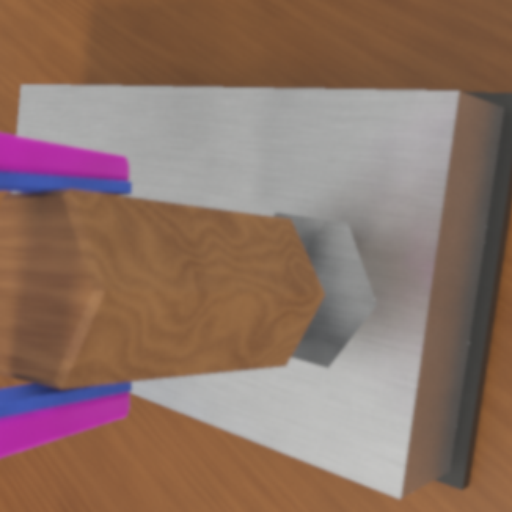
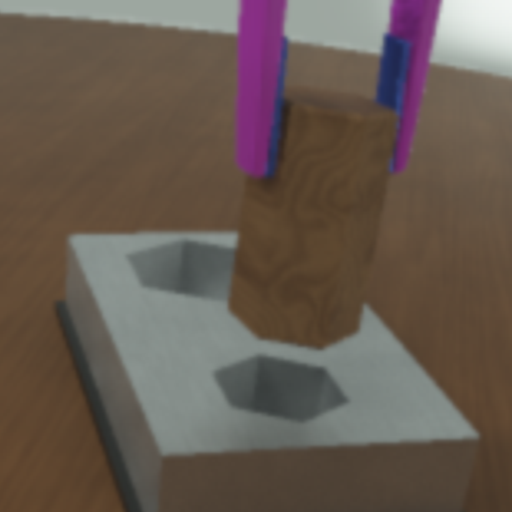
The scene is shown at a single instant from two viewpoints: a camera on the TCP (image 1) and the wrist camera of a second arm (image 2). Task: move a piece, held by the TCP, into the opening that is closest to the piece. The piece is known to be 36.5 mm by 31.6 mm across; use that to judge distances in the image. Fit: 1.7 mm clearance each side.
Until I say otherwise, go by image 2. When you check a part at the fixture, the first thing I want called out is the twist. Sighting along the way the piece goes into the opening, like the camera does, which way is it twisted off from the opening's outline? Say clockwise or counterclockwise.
counterclockwise

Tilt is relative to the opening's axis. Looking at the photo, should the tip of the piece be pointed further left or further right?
It should be pointed further right.

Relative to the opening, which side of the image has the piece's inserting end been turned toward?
Left

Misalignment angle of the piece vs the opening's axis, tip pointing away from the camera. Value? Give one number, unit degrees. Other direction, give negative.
-3

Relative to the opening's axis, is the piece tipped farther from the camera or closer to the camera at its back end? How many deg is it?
Farther, 3 deg
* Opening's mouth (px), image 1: (301, 288)
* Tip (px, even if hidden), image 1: (257, 290)
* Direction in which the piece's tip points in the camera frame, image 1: [0.70, 0.06, 0.72]
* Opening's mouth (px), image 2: (280, 386)
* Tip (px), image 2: (292, 324)
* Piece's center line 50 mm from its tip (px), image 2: (321, 147)
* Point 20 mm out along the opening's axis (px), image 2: (288, 322)
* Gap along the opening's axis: 2.0 cm
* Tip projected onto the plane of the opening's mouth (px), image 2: (283, 388)
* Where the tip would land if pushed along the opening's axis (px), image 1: (305, 286)
